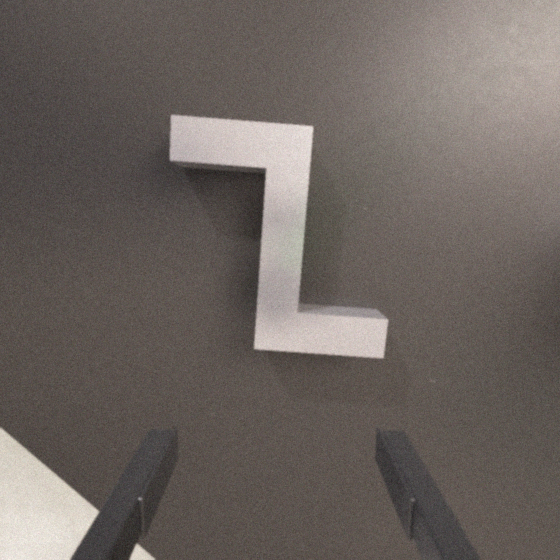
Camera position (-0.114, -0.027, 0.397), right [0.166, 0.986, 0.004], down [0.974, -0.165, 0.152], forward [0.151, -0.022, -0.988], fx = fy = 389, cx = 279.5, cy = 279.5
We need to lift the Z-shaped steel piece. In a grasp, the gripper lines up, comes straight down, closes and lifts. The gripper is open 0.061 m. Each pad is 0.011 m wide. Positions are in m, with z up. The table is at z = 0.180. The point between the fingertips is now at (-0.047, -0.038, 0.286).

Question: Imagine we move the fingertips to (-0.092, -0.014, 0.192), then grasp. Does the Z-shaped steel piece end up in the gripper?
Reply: Yes
